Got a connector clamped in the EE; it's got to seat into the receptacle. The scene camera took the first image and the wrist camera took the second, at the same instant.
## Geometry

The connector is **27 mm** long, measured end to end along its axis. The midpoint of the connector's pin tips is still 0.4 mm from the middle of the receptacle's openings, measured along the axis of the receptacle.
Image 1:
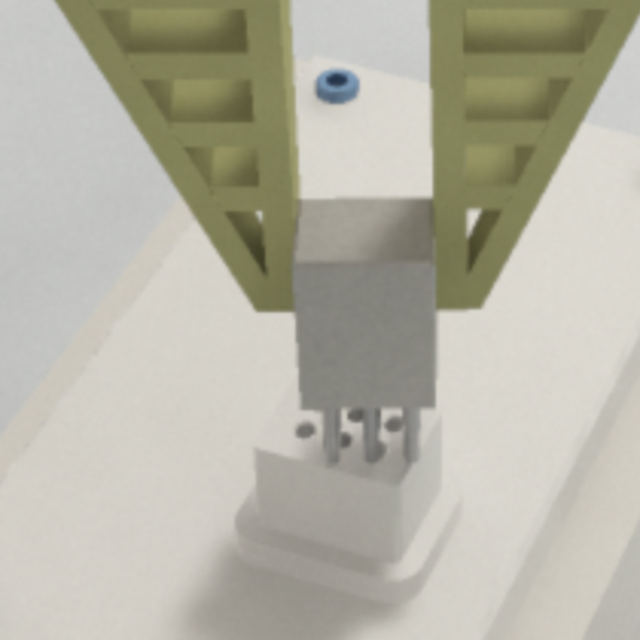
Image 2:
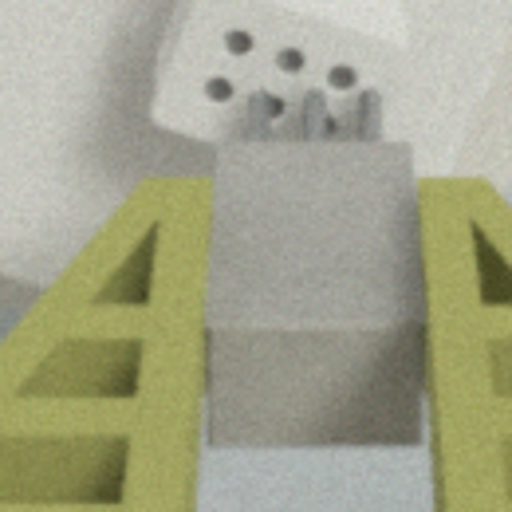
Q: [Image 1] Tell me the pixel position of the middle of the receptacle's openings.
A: [349, 426]
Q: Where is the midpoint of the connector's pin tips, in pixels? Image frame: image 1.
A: [373, 442]
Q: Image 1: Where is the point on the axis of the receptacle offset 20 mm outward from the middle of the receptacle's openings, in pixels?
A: [346, 256]
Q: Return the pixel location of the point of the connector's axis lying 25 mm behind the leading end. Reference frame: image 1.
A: [364, 242]
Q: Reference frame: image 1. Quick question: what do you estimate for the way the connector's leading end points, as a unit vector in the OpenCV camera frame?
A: [-0.06, 0.79, 0.61]
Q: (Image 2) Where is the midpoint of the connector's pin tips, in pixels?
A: [315, 121]
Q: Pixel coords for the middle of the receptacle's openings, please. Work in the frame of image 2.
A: [279, 86]
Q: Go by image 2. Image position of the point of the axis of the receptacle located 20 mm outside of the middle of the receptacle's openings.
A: [281, 247]
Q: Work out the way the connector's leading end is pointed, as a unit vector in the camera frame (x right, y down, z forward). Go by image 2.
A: [0.00, -0.37, 0.93]
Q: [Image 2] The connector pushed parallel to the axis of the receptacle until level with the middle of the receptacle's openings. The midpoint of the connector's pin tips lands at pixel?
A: [314, 118]
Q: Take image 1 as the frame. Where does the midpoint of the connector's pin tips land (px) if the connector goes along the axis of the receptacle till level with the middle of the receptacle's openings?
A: [373, 445]
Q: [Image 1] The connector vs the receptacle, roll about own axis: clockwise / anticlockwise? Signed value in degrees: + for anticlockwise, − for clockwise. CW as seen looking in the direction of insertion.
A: 21
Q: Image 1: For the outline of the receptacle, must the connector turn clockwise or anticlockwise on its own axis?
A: clockwise
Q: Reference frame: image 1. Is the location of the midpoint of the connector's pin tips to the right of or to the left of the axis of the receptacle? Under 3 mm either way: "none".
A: none
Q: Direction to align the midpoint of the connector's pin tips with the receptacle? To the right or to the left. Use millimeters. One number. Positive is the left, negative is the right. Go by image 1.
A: 2.1
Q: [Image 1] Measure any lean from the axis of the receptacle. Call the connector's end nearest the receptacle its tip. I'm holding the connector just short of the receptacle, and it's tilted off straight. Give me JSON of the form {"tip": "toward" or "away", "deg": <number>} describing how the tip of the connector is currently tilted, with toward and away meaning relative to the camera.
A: {"tip": "away", "deg": 4}
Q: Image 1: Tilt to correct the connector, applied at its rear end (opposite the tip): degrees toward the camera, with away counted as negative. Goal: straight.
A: -4°
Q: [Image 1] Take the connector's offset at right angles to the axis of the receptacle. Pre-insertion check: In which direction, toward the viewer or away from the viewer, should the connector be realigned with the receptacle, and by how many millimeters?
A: Away from the viewer, 2.4 mm
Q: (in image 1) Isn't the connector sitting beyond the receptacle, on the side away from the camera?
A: No
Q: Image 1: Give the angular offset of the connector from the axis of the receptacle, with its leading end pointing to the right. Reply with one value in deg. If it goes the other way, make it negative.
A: 1
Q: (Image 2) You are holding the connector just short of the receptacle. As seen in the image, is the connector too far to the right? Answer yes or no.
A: Yes
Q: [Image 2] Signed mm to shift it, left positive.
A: 2.2 mm
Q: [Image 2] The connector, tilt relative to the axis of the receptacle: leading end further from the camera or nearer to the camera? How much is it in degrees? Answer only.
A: nearer, 4°
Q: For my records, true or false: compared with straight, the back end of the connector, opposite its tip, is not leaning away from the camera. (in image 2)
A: False
